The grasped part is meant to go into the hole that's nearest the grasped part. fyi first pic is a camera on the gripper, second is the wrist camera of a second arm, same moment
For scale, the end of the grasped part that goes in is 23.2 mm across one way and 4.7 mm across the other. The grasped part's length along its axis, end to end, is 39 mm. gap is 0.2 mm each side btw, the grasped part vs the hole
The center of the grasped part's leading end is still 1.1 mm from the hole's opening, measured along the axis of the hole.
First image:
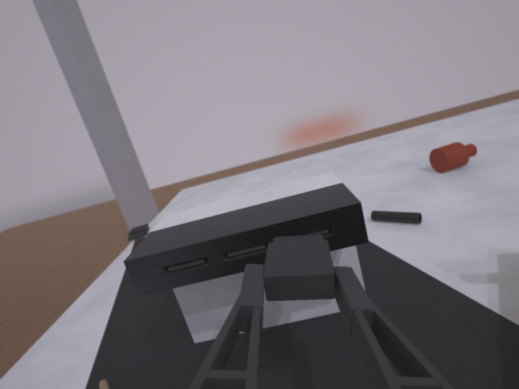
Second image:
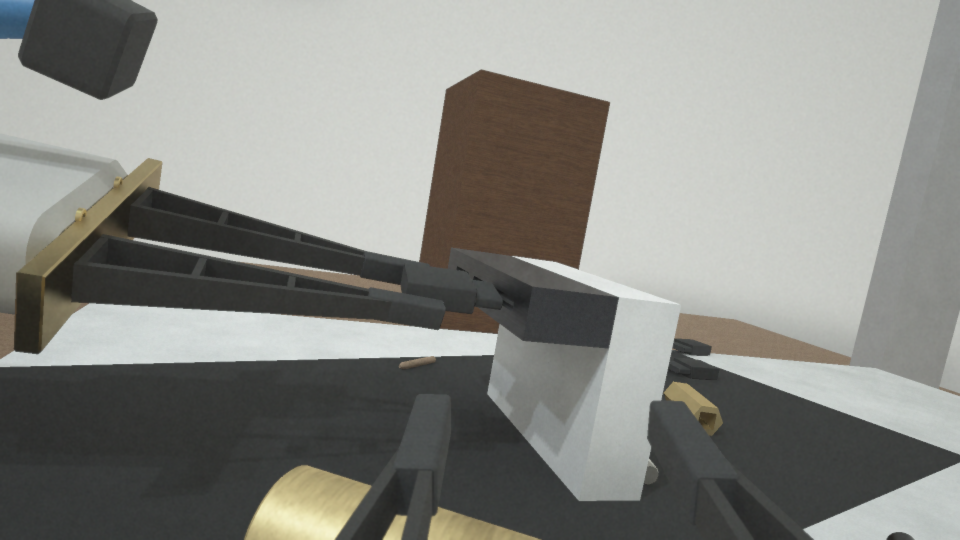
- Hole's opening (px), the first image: (309, 236)
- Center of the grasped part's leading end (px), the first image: (298, 239)
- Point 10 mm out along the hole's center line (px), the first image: (312, 245)
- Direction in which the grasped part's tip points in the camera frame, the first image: [0.11, -0.30, 0.95]
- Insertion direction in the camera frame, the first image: [0.02, -0.28, 0.96]
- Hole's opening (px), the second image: (503, 299)
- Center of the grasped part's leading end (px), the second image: (496, 295)
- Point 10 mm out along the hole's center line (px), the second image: (480, 296)
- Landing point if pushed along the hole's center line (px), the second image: (498, 296)
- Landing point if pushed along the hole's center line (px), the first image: (297, 238)
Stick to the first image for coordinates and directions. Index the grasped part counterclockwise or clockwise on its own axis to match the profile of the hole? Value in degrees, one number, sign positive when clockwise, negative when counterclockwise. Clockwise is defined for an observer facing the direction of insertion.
-9
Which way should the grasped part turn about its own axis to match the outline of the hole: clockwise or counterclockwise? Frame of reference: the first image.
Counterclockwise
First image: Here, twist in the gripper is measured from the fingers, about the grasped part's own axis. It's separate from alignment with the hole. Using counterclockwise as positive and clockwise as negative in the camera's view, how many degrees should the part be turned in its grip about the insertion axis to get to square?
-7°
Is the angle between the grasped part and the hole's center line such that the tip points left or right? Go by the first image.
Right
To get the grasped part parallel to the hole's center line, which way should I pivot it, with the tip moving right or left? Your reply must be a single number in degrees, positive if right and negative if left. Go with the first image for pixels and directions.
-5
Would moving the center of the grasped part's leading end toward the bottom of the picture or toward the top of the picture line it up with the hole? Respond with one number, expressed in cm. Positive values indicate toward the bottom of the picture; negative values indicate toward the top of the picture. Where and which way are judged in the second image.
0.11
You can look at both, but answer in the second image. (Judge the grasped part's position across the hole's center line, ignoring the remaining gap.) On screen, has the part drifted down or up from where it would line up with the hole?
Up
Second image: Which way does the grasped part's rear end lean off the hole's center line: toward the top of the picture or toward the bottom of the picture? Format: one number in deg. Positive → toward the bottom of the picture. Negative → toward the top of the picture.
-1
